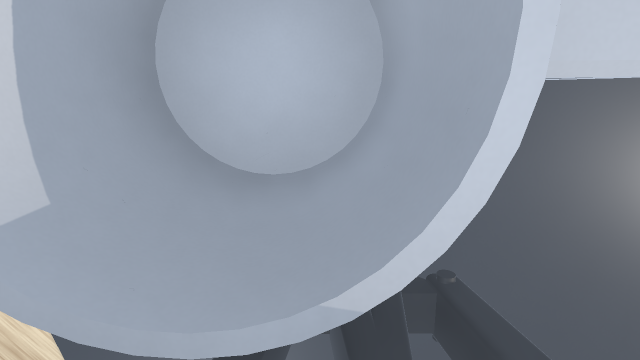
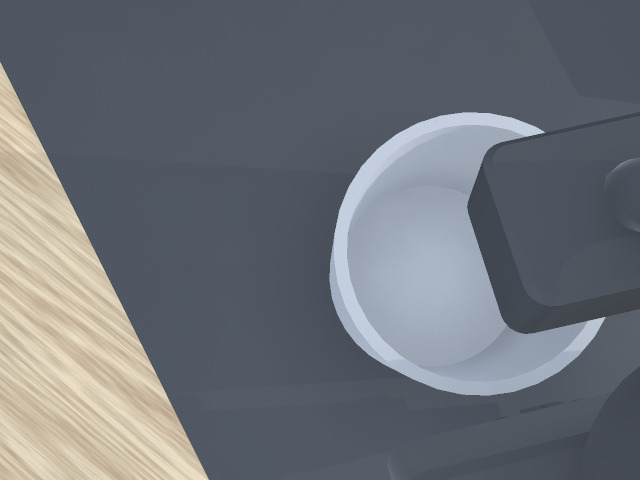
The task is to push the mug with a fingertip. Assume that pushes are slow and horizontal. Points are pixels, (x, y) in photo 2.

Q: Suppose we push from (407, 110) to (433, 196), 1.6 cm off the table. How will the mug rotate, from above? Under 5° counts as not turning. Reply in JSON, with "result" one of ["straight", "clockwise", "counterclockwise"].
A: {"result": "straight"}
